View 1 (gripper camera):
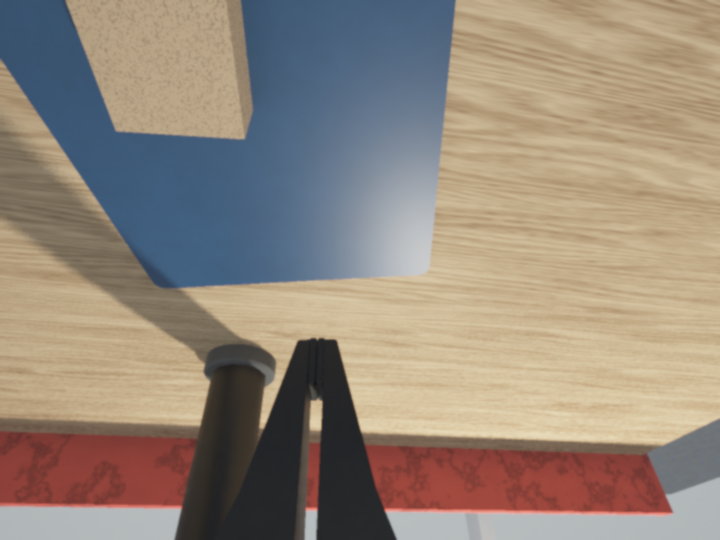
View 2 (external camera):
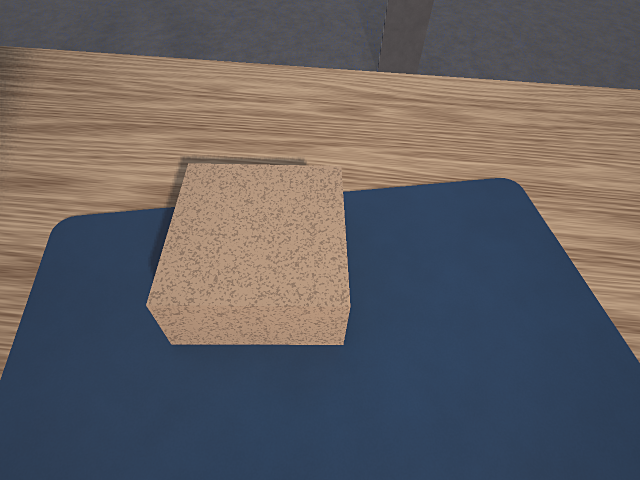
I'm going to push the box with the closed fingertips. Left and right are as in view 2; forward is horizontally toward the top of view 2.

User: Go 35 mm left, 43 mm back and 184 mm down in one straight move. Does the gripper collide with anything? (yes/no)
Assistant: no
